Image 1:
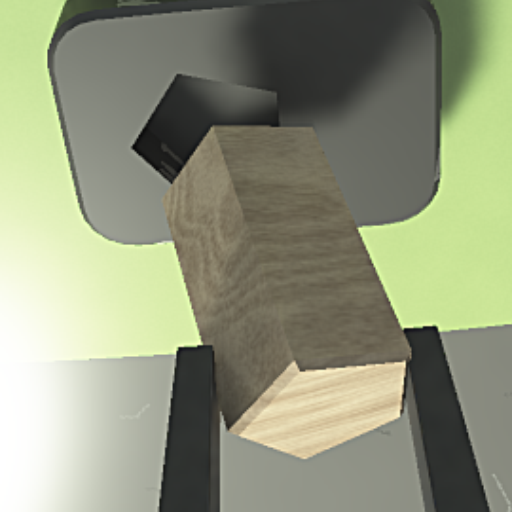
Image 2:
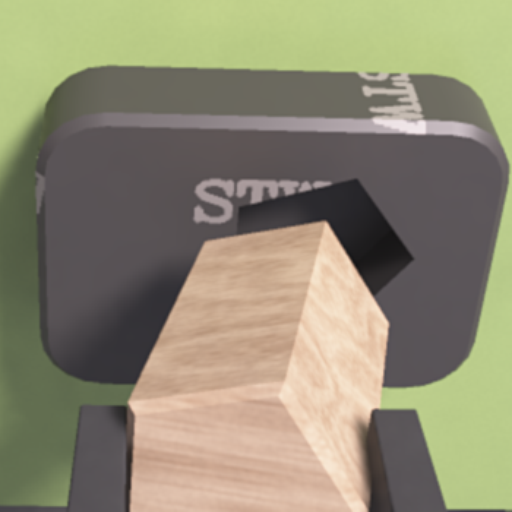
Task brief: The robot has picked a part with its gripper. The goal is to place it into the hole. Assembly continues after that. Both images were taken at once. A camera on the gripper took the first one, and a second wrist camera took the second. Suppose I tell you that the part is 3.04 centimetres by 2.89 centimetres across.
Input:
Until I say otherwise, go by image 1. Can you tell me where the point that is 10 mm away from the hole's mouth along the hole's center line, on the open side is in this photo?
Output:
(212, 169)
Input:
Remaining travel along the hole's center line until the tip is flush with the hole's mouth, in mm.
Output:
12.7 mm
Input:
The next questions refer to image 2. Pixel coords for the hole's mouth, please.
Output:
(315, 257)
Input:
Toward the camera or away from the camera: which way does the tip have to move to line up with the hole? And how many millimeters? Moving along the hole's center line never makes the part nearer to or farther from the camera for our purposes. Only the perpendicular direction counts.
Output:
Away, 1.3 mm
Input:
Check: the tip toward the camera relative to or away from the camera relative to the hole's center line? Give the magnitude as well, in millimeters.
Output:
Toward, 1.3 mm
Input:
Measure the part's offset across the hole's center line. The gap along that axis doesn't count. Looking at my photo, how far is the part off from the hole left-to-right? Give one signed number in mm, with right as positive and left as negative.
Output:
-6.0 mm
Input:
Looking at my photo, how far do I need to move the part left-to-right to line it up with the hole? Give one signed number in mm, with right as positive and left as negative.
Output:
+6.0 mm
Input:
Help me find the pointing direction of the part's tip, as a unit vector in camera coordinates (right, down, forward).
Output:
[0.18, -0.32, 0.93]
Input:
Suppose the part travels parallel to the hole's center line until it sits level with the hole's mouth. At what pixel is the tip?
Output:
(278, 256)
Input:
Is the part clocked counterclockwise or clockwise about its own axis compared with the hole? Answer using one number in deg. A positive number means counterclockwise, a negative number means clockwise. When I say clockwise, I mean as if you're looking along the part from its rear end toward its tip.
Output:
0
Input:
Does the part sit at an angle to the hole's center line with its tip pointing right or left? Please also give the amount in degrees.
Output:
Right, 10°
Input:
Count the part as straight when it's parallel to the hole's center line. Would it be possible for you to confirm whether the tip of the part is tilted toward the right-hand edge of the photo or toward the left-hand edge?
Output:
It is tilted toward the right-hand edge.
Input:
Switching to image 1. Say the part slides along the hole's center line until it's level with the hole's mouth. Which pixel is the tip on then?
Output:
(244, 138)
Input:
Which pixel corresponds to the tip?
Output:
(244, 174)
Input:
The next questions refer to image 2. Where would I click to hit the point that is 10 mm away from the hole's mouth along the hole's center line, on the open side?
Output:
(322, 295)
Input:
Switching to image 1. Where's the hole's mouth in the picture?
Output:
(213, 140)
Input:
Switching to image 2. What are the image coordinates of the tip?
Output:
(284, 305)
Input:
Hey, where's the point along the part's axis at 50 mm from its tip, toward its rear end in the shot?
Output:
(232, 485)
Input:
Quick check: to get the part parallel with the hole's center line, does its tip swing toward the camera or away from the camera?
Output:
Toward
